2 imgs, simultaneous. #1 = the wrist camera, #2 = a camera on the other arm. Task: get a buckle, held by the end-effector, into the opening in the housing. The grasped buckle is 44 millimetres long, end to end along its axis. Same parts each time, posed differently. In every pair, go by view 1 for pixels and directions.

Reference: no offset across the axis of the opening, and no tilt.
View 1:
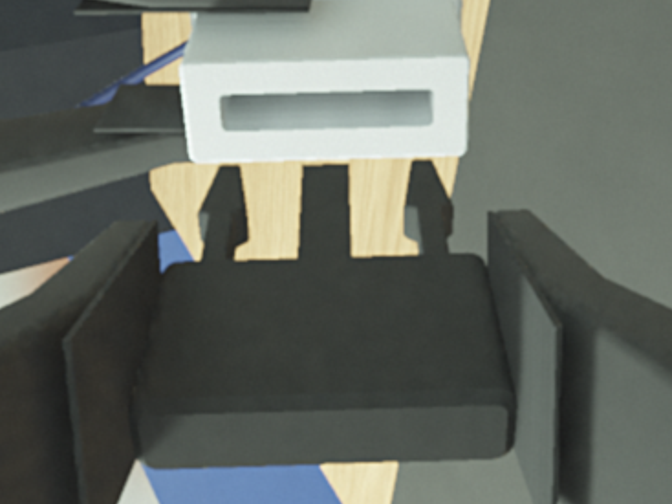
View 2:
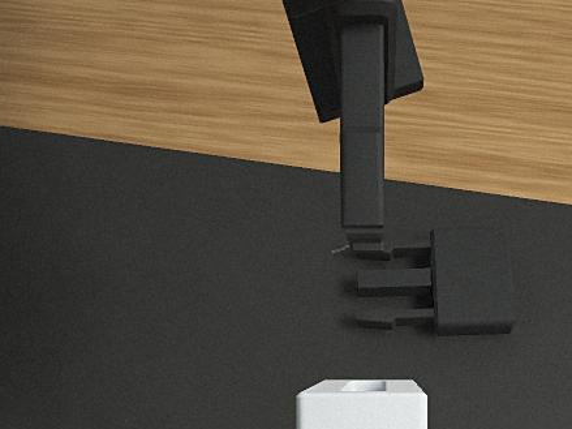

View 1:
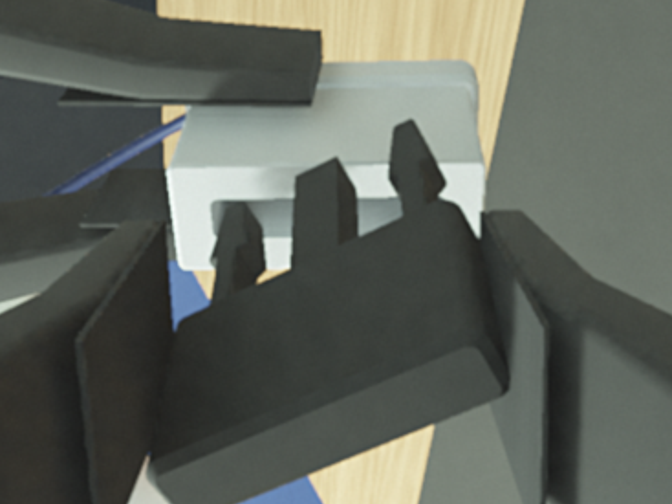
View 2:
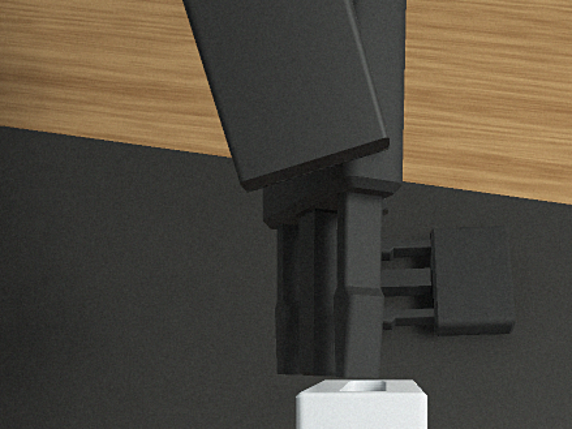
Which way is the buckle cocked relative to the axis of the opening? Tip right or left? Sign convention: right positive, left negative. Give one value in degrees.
-2
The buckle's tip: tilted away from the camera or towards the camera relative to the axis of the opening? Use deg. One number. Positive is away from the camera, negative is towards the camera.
-1
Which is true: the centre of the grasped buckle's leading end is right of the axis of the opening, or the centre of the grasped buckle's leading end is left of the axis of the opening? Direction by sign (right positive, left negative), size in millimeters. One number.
-1
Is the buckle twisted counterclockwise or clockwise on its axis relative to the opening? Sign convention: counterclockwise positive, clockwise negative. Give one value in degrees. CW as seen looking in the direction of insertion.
27

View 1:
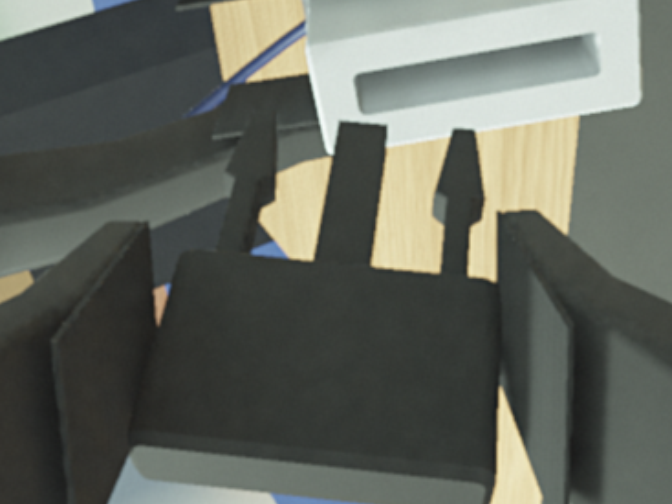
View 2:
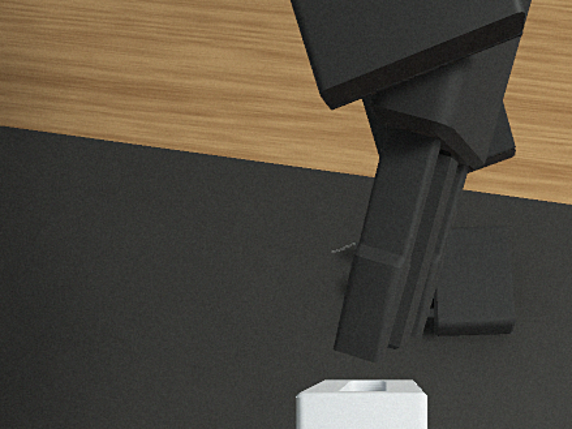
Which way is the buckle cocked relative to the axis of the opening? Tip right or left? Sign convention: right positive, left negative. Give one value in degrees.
11
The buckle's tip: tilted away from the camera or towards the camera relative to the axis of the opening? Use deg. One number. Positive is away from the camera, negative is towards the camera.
-15
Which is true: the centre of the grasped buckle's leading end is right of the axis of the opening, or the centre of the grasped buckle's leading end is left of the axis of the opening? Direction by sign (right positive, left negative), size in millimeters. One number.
-14
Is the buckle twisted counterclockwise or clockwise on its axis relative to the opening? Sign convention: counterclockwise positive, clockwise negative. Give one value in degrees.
-12

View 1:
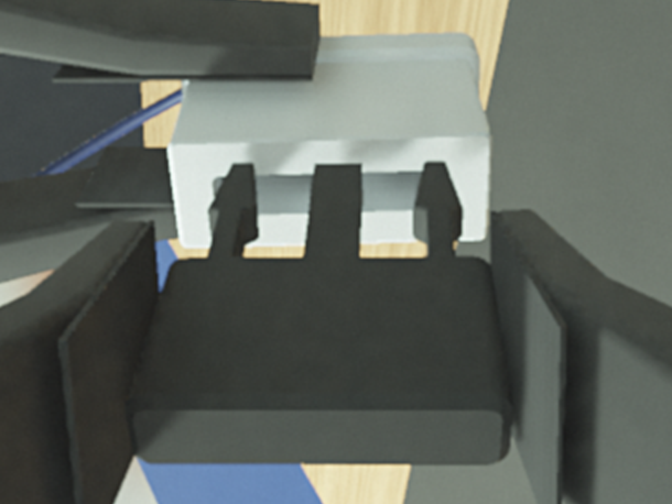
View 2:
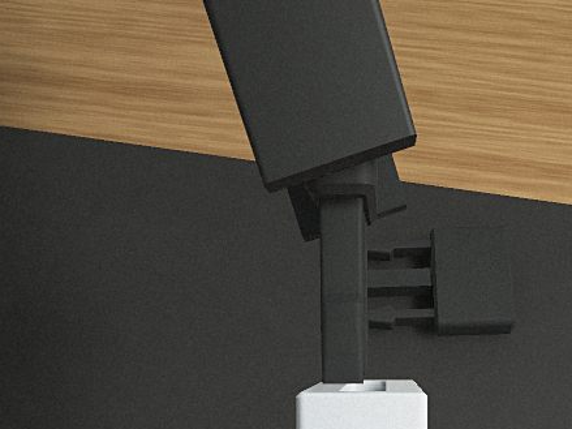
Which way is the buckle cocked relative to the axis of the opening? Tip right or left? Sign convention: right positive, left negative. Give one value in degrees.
3
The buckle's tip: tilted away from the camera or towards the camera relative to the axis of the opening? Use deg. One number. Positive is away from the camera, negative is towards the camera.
0
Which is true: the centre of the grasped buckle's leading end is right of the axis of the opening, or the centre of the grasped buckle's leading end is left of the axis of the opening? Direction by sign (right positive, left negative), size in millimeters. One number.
1
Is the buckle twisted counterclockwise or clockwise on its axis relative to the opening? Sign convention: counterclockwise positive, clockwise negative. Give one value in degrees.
0

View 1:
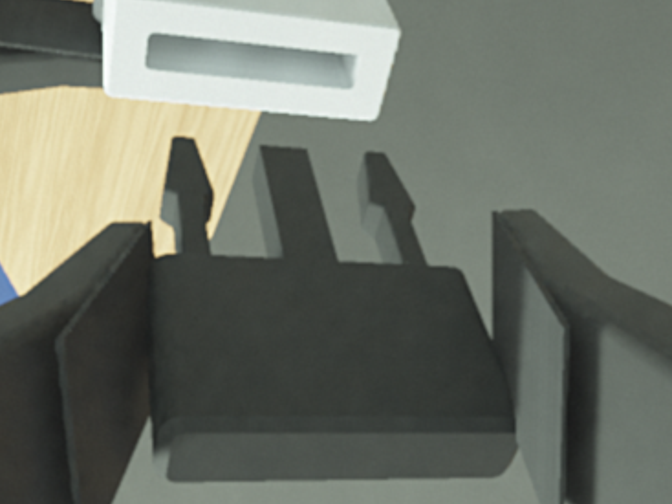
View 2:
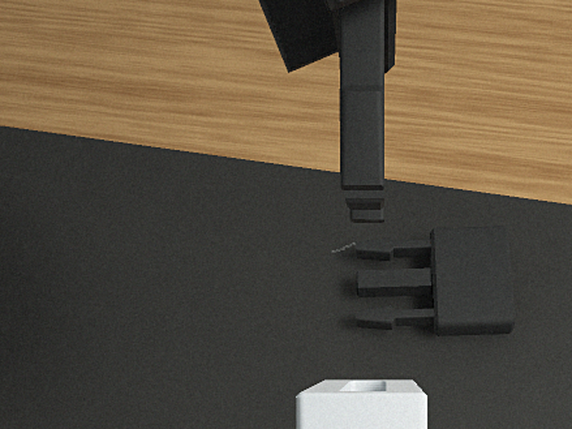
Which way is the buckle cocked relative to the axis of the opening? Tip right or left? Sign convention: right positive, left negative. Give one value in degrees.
0
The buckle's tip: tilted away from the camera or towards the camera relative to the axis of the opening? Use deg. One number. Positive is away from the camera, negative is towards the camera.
0
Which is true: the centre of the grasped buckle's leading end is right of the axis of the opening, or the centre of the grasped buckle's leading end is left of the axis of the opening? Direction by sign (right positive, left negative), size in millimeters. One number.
0
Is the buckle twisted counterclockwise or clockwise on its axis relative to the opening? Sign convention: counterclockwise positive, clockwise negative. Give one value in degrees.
0
